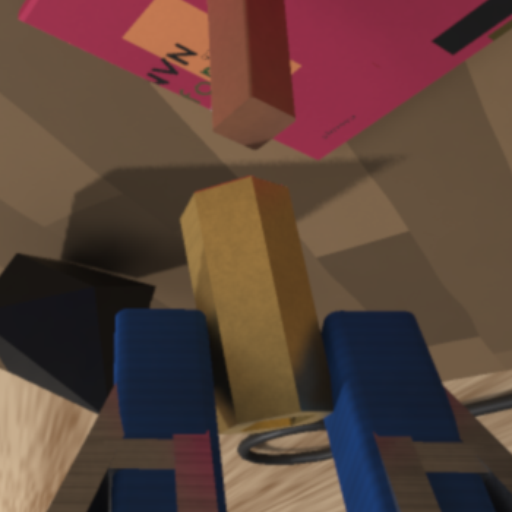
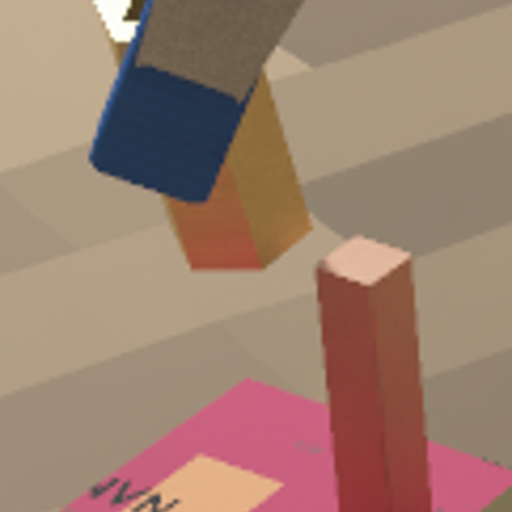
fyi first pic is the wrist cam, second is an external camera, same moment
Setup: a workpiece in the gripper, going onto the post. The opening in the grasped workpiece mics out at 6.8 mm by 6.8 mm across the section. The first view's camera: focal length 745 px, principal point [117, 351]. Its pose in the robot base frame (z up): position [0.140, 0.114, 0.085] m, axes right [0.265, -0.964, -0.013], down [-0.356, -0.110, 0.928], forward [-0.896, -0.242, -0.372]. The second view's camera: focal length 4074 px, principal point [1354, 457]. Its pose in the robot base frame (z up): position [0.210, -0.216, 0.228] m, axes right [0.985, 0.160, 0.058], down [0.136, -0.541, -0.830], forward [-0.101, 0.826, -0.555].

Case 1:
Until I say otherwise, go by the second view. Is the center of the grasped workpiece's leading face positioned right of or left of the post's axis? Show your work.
Leading end at [243, 232], post at [363, 260]
Gap along the axis ≈ 2.5 mm
Pushed straight on, it lands at [245, 256]
Its miss has a component of 116.2 px left
Scale that way ≈ 11.41 px/mm
Offset = 116.2 / 11.41 = 10.2 mm
Answer: Left

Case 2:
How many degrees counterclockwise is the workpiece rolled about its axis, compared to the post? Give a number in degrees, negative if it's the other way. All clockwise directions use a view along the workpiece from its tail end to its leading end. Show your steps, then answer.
Across its leading end, its midline runs from [177, 233] to [309, 231]
Matched to the post, that would run from [189, 215] to [297, 249]
So it's rolled about 24° counterclockwise
Answer: 24

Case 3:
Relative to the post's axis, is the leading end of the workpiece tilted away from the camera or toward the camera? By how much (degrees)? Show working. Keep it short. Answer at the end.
If it were straight, the workpiece would be seen about 60° from end-on
It's seen about 52° from end-on
Its tail end leans 60 - 52 = 8° toward the camera, so its leading end points away from the camera
Answer: Away, 8°

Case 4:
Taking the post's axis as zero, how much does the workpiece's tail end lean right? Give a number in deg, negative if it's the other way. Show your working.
Leading end at [243, 232]
10 mm back along its center line: [215, 146]
If it were straight, that would be at [232, 136]
The difference has a component of 17.6 px left
At about 11.71 px/mm, that's 17.6 / 11.71 = 1.5 mm
Its tail end leans asin(1.5 / 10) = 9° that way, so its leading end points right
Answer: -9
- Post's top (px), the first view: [253, 125]
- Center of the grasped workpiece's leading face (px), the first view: [232, 201]
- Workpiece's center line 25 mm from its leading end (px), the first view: [274, 410]
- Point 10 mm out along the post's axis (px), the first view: [259, 206]
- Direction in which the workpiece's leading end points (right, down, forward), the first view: [-0.15, -0.96, 0.25]
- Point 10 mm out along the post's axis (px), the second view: [354, 165]
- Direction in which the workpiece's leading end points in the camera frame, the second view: [0.05, 0.72, 0.69]
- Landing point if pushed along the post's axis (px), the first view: [231, 182]

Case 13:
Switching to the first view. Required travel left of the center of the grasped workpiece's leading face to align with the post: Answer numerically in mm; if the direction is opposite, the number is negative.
-2.8

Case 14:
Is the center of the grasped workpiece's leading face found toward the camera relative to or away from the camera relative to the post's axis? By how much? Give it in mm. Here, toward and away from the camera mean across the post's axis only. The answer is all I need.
Away, 10.1 mm
